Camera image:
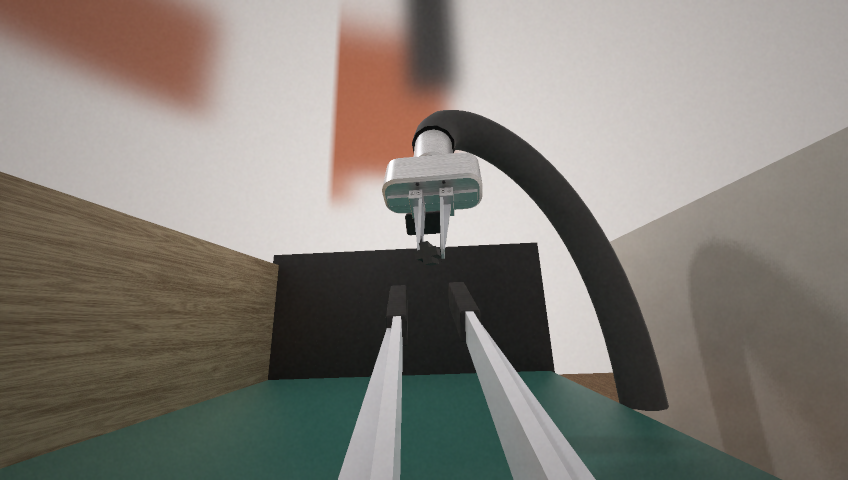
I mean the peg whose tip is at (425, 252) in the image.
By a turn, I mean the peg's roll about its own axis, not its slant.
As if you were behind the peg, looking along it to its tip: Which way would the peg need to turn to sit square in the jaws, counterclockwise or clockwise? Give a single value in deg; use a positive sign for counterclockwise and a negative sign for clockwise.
11.1

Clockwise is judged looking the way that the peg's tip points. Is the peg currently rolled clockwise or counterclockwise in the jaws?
clockwise
